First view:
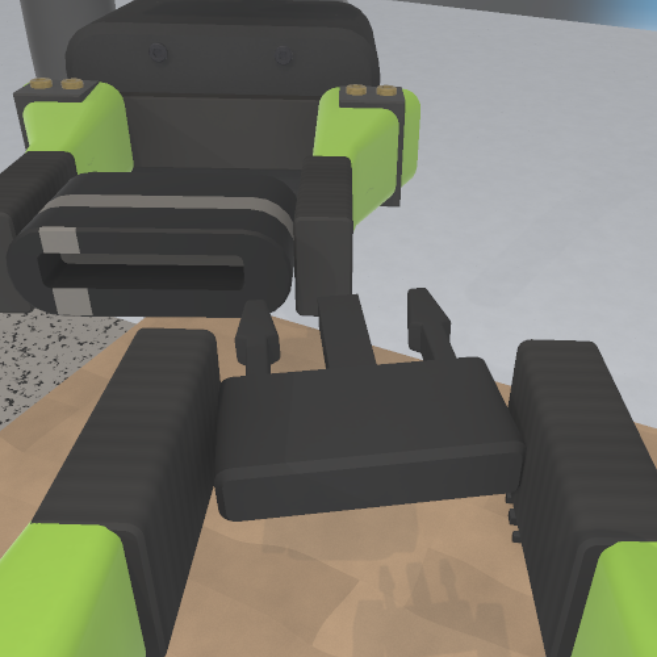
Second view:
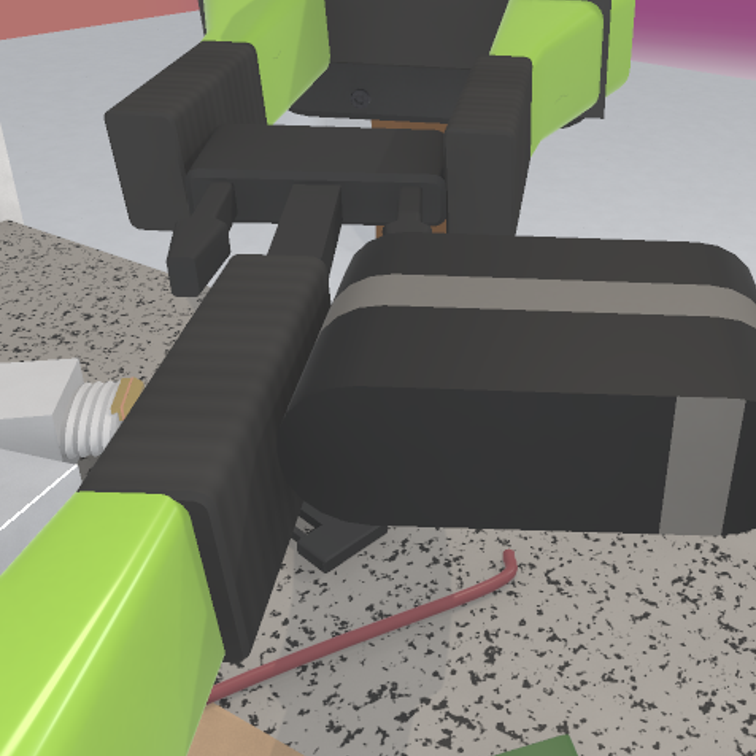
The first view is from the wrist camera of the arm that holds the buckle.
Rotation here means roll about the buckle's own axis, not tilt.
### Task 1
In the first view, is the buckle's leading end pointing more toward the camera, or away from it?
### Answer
away
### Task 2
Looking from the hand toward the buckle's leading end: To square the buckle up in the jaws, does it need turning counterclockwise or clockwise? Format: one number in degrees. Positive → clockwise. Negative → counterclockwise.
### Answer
2
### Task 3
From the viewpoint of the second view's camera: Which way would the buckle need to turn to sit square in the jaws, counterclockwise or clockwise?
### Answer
counterclockwise
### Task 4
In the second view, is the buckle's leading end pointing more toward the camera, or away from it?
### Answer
toward
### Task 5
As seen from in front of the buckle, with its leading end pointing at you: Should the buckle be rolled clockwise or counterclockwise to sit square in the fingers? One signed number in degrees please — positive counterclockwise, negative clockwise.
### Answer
2
